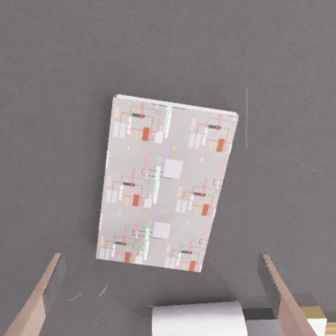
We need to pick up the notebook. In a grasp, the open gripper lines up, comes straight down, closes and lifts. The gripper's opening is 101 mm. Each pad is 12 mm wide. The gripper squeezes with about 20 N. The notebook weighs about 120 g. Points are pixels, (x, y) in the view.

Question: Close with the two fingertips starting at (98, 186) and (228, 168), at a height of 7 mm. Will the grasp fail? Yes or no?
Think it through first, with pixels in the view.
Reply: Way in: clear.
The fingers overlap it by 5 mm from their tips.
Width at the pads: 96 mm
Once gripped, the pads press on it about 15° from head-on.
Weight: about 120 g
Center of mass: (161, 189), 12 mm horizontally from the middle of where it's gripped
The pads can hold that.
Answer: No
